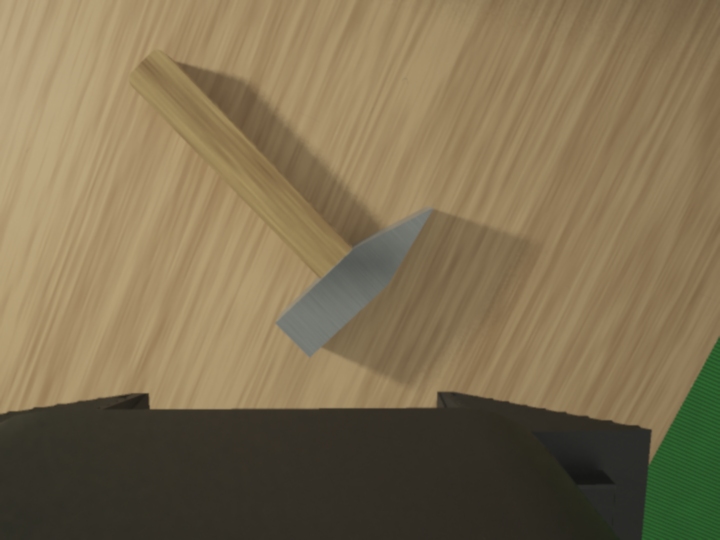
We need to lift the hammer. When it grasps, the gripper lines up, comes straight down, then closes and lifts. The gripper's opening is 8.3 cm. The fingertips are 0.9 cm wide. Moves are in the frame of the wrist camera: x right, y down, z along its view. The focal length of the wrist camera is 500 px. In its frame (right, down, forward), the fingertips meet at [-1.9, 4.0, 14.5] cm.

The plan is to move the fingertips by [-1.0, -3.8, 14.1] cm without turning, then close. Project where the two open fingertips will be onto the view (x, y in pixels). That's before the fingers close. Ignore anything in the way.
[236, 272] and [381, 272]

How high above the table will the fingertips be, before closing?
1.6 cm

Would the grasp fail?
Yes
